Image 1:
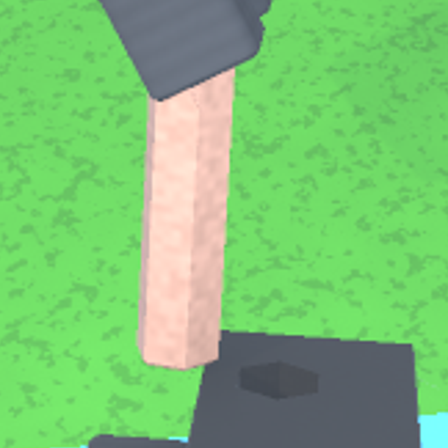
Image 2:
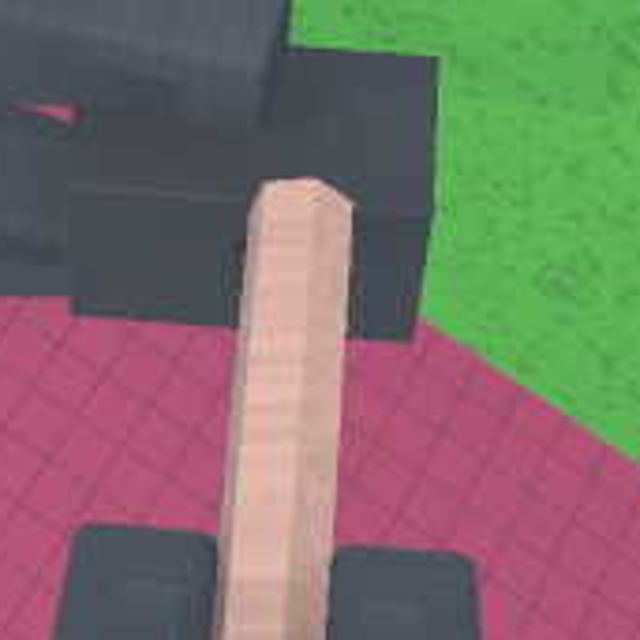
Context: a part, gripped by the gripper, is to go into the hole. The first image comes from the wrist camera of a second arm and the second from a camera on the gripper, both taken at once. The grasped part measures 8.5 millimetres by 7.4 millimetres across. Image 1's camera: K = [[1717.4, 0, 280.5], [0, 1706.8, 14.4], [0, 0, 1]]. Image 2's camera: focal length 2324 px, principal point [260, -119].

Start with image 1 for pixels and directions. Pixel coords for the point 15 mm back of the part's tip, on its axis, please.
[184, 211]
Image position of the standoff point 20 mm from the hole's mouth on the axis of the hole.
[291, 186]
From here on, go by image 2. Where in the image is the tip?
[301, 201]
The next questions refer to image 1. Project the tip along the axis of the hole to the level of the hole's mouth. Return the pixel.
[176, 368]
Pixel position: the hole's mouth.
[278, 380]
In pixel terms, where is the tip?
[177, 356]
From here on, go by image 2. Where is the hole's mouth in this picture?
[285, 253]
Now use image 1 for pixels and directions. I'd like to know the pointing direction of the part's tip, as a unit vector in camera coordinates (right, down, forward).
[-0.06, 0.98, 0.21]
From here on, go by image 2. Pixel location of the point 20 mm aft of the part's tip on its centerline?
[284, 428]
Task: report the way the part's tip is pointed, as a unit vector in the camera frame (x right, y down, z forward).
[0.08, -0.76, 0.65]
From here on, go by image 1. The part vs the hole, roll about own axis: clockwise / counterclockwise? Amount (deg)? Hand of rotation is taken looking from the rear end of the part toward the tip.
counterclockwise, 16°
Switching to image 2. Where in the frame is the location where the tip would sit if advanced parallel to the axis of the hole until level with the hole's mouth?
[302, 187]
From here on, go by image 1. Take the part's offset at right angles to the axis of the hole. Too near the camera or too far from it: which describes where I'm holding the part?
Too far from it.
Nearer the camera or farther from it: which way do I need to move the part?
Nearer the camera.
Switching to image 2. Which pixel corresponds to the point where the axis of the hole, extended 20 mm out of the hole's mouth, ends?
[267, 473]
